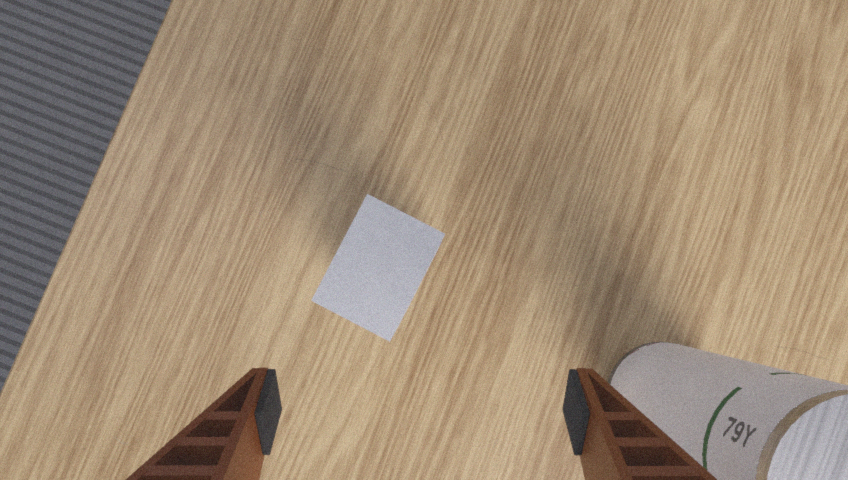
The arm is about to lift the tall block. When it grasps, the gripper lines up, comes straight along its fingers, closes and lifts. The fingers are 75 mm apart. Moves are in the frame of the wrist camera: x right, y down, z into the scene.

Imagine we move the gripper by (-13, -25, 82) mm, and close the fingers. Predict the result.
It's held firmly, and lifts cleanly.

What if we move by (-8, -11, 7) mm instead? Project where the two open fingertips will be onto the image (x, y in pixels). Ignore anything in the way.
(257, 343) and (530, 343)

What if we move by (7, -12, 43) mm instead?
(330, 320) and (555, 321)
